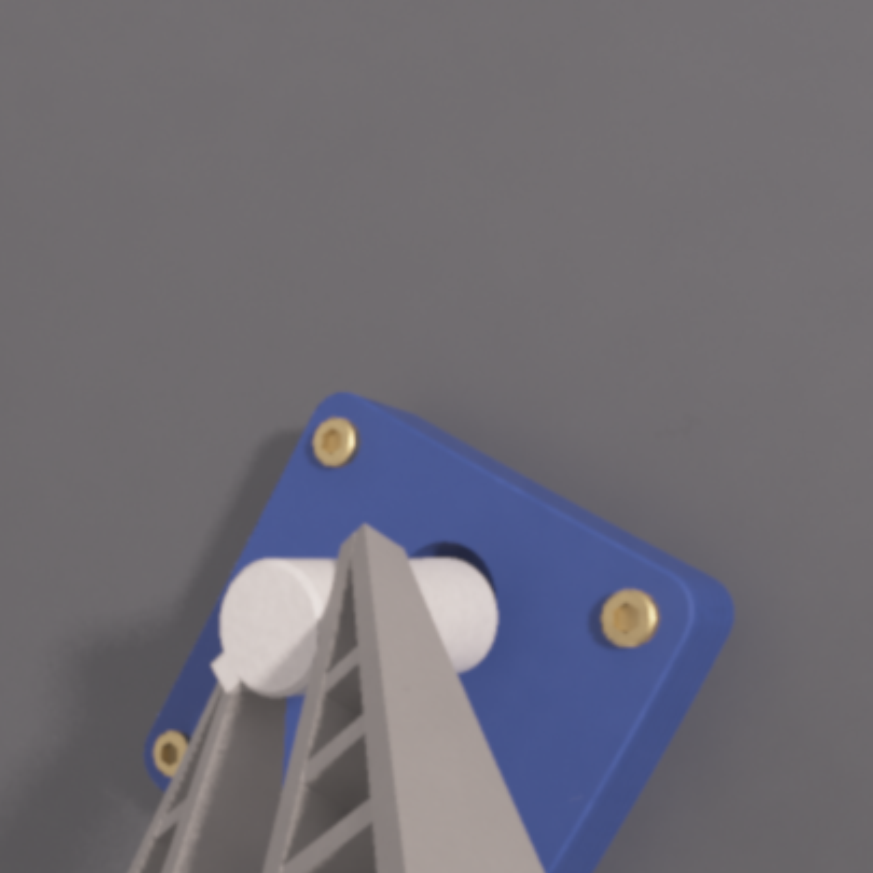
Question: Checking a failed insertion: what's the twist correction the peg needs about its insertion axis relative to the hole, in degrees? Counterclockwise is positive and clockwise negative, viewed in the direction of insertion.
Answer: 22°
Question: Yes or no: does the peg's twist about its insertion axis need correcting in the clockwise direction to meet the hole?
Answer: No
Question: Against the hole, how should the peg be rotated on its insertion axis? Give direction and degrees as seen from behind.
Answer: Anticlockwise 22°
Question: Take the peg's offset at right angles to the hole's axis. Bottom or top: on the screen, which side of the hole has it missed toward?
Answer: bottom
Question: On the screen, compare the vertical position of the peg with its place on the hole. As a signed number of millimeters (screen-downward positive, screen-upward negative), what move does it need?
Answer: -1.5 mm
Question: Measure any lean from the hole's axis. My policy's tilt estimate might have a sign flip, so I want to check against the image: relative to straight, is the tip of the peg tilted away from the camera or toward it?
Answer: The tip is tilted toward the camera.
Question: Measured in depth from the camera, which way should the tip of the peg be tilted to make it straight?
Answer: Away from the camera
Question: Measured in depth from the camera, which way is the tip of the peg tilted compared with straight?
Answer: Toward the camera
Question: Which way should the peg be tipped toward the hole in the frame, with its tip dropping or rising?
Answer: dropping
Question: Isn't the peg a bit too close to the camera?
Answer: Yes
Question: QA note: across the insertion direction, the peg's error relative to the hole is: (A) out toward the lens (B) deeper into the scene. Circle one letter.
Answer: A
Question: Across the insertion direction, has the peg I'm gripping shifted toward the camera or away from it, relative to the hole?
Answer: It has shifted toward the camera.
